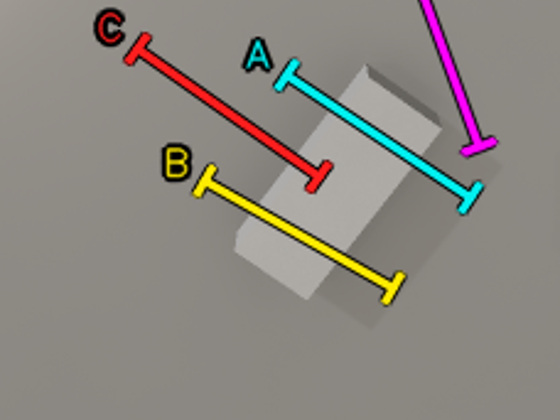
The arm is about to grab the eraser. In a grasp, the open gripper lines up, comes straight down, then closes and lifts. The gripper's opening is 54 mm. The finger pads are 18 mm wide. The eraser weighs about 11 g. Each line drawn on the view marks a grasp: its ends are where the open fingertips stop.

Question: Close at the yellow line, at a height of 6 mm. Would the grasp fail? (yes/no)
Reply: no
